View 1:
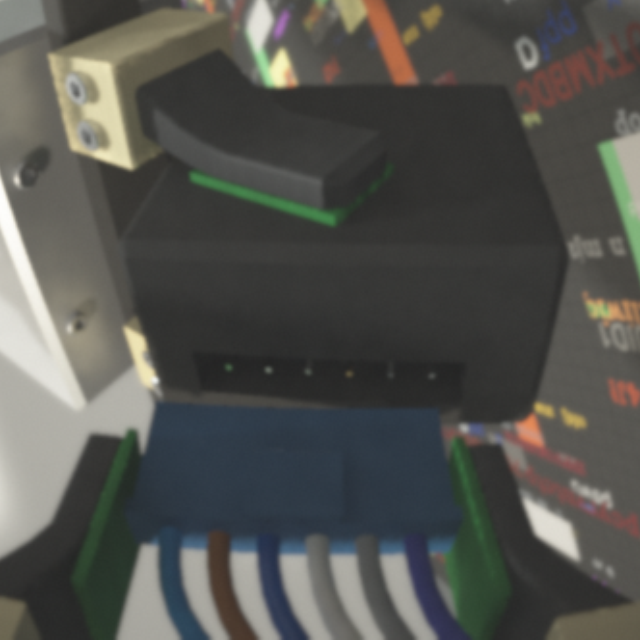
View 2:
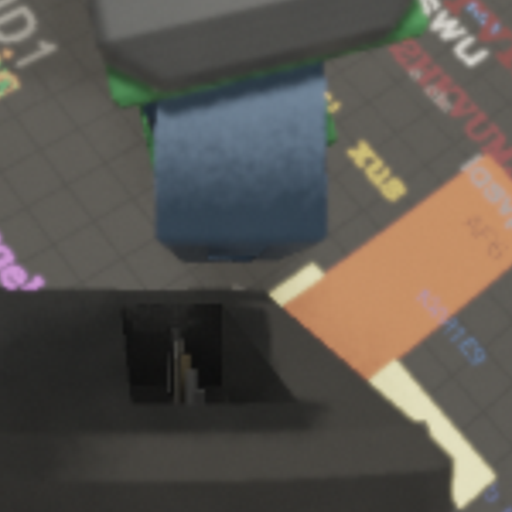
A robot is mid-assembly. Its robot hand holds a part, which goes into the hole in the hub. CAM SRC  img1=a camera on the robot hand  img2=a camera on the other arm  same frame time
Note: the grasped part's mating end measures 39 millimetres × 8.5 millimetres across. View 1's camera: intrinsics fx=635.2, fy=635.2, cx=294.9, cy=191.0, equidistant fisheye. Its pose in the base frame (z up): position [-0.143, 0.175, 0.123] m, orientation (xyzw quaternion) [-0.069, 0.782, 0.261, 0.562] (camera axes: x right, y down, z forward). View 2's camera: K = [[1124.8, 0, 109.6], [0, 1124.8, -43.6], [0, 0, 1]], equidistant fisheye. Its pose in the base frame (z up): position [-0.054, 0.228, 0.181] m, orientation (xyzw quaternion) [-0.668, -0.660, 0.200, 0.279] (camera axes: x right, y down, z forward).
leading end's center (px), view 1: (296, 425)
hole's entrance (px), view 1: (327, 380)
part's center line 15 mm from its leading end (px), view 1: (293, 516)
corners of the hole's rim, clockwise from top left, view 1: (191, 351), (467, 362), (461, 403), (202, 391)
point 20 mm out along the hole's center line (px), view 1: (309, 497)
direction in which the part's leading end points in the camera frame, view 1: [0.02, -0.52, 0.85]
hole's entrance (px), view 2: (188, 341)
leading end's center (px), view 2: (233, 255)
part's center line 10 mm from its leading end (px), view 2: (233, 106)
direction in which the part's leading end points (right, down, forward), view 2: [-0.02, 0.96, -0.29]
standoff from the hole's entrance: 6.5 mm
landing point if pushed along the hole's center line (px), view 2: (232, 351)
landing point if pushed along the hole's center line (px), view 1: (302, 391)
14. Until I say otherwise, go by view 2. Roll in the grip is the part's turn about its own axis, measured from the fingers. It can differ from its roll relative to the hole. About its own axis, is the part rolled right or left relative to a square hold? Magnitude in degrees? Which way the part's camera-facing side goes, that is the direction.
0°
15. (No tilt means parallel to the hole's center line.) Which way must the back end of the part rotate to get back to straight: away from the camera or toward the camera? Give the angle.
Toward the camera, 7°
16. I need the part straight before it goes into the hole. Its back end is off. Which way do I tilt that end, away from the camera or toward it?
Toward the camera.
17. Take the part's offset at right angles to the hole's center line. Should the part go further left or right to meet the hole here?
left
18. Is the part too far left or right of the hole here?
right
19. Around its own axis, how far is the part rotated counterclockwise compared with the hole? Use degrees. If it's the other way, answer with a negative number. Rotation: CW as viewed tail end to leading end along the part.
-5
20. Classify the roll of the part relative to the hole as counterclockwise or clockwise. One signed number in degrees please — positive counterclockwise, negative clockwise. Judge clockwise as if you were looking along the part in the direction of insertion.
-5
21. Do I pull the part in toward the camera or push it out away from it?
Push it out away from the camera, 3.6 mm.
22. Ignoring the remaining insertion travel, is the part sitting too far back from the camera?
No.
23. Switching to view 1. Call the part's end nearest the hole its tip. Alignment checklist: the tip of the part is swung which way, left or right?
left
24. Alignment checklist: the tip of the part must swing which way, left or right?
right
